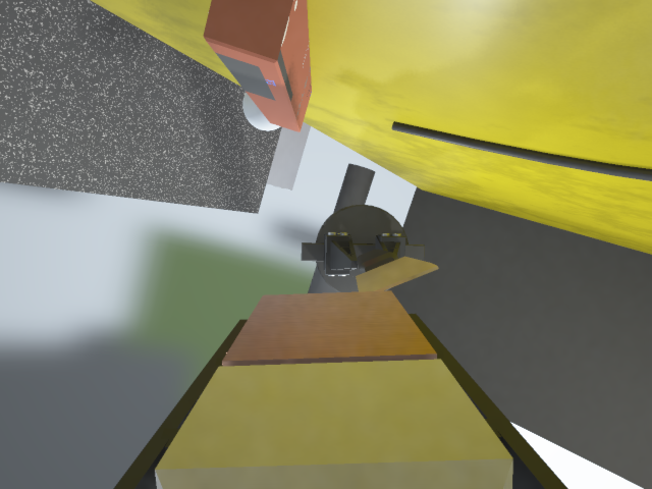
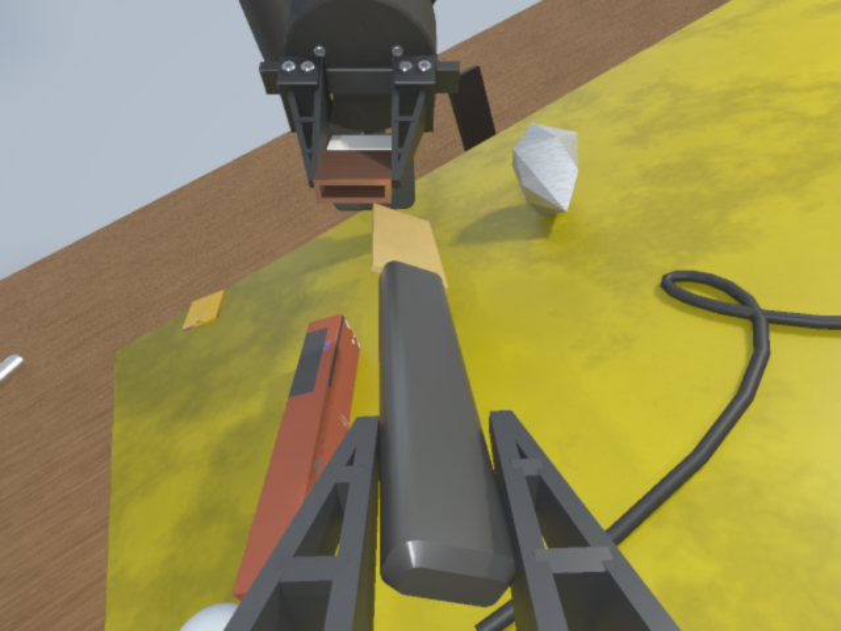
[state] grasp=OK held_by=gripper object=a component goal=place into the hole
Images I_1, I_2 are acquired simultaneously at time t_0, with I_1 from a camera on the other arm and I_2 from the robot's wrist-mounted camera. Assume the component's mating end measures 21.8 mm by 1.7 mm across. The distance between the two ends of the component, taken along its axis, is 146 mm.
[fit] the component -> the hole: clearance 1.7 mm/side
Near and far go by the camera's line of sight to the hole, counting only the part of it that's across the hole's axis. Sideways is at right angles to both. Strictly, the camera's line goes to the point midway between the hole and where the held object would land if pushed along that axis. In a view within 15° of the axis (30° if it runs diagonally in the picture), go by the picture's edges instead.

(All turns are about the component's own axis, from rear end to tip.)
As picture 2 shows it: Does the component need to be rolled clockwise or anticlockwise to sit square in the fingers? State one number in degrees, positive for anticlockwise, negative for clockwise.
23
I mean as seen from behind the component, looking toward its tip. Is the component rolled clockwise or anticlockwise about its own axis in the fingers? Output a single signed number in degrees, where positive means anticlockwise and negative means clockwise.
-23
